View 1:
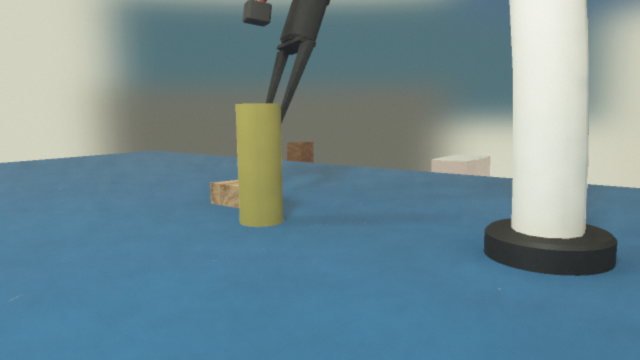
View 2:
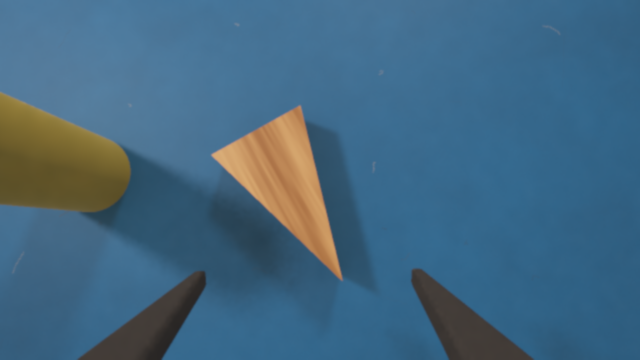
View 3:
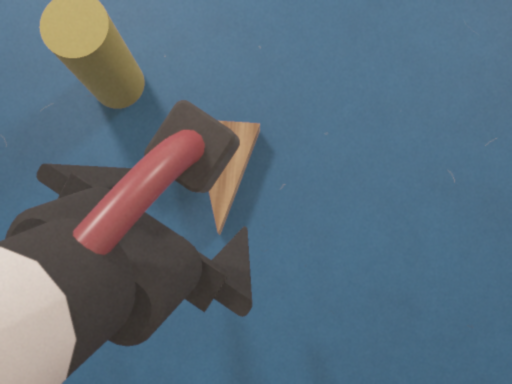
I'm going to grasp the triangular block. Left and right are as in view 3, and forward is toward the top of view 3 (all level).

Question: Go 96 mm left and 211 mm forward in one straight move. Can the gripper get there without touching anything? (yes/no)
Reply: no
